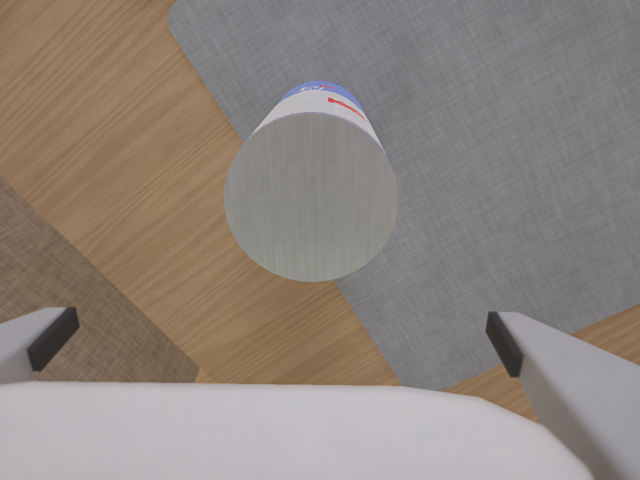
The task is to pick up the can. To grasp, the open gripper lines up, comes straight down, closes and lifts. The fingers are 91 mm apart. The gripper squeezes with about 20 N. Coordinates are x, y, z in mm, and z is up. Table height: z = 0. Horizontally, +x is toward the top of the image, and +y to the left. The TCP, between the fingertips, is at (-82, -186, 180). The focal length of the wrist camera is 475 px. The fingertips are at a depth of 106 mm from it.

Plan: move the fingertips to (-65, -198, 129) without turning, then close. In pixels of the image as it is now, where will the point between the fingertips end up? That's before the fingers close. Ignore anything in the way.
(334, 183)

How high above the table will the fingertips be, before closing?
129 mm

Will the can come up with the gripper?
Yes

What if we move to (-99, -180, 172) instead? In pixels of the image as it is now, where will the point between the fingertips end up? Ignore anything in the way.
(264, 359)

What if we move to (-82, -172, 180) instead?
(218, 318)

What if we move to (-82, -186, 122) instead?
(297, 225)

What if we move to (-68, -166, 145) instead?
(219, 208)

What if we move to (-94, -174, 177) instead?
(235, 353)

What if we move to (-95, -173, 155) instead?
(246, 310)

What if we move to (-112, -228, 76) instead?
(398, 253)

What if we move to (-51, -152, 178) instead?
(111, 180)
